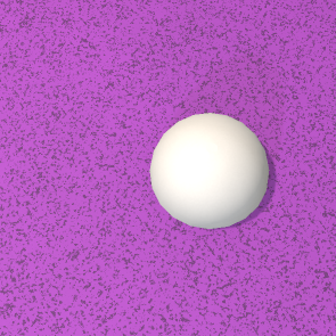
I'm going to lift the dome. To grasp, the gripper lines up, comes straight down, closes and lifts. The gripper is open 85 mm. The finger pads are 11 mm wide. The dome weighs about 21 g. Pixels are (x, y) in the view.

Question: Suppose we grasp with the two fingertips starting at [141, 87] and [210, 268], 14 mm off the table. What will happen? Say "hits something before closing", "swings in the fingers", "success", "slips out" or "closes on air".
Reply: slips out
